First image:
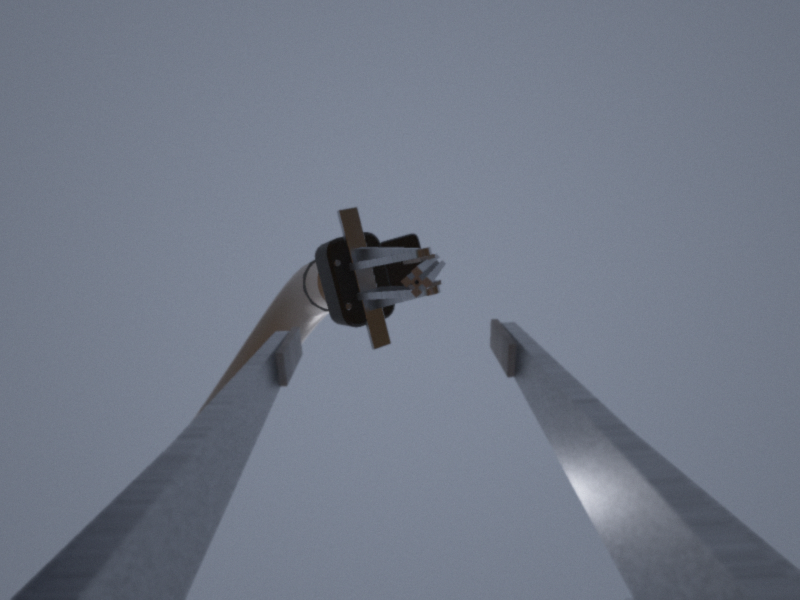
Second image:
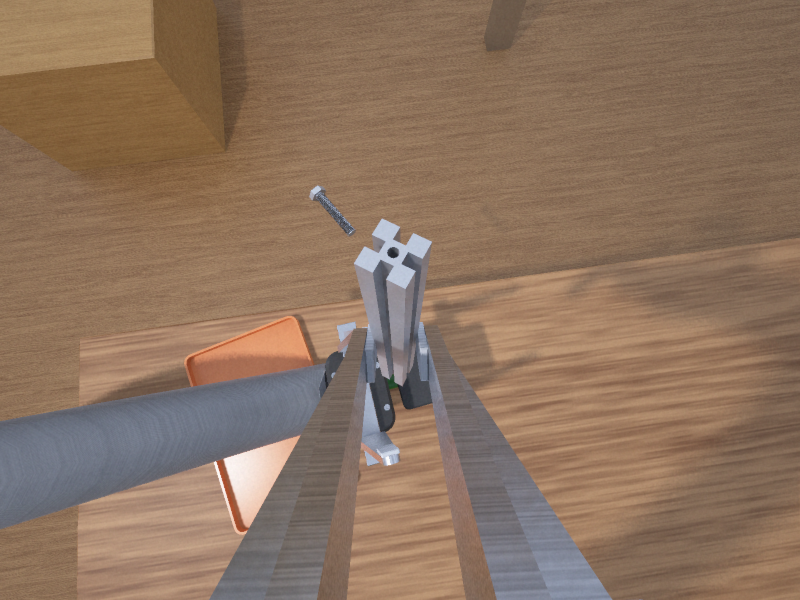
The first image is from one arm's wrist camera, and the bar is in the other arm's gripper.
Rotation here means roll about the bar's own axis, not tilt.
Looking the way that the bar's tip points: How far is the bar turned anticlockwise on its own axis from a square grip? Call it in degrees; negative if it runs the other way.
-30

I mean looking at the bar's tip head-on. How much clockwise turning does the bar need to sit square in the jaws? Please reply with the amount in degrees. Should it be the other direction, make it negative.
+30

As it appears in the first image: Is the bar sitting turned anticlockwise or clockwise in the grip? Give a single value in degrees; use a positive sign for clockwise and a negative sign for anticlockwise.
-30

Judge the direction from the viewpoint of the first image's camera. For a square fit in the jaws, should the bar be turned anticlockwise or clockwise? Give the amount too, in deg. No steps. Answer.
30 degrees clockwise
